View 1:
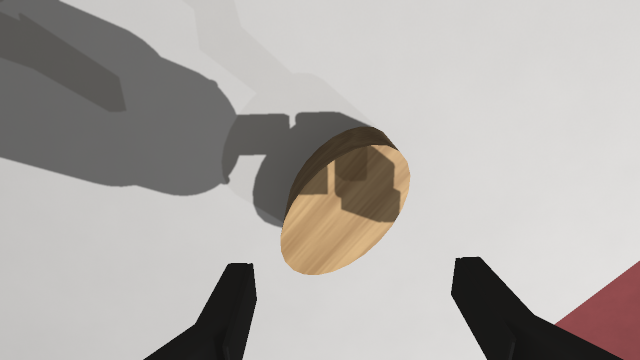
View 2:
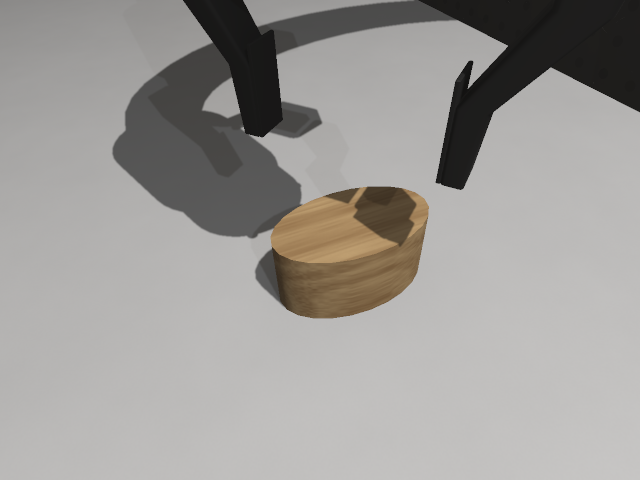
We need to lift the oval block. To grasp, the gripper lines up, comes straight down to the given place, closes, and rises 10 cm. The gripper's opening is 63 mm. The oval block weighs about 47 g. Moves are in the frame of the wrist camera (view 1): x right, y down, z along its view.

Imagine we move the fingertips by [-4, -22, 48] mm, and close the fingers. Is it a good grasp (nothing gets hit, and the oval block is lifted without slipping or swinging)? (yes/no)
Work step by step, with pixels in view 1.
Open fingertips: [267, 203] and [403, 199]
Their height above the table: 20 mm
Way in: clear.
The fingers overlap it by 16 mm from their tips.
Width at the pads: 51 mm
Once gripped, the pads press on it about 15° from head-on.
Weight: about 47 g
Center of mass: [340, 197], 1 mm horizontally from the middle of where it's gripped
The pads can hold that.
Answer: yes
